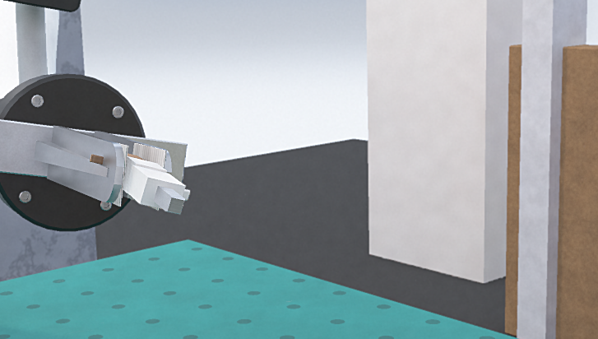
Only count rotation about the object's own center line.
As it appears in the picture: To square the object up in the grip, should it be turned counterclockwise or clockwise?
Counterclockwise
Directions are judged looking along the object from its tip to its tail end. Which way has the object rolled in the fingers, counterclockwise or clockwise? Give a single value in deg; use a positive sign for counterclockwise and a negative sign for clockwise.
-7
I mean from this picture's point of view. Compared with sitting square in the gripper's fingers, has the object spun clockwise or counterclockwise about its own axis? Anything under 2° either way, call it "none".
Clockwise
